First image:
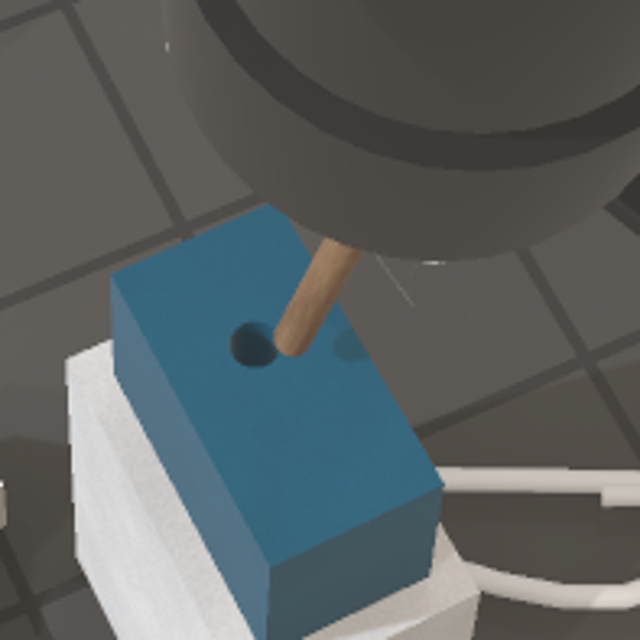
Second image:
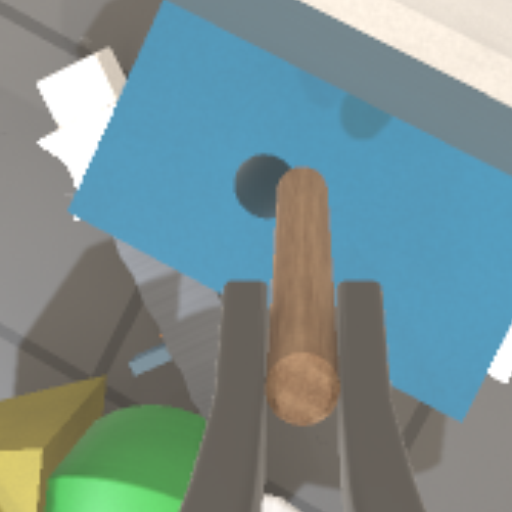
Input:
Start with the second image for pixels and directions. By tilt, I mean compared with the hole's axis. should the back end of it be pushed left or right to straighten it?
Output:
left
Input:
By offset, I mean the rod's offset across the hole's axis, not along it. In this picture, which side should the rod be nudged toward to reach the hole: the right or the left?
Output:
It should be nudged toward the left.
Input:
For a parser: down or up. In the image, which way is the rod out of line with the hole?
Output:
up
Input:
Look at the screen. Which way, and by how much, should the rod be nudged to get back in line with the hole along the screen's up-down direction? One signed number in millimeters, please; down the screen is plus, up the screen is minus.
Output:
+1 mm
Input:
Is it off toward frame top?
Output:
Yes
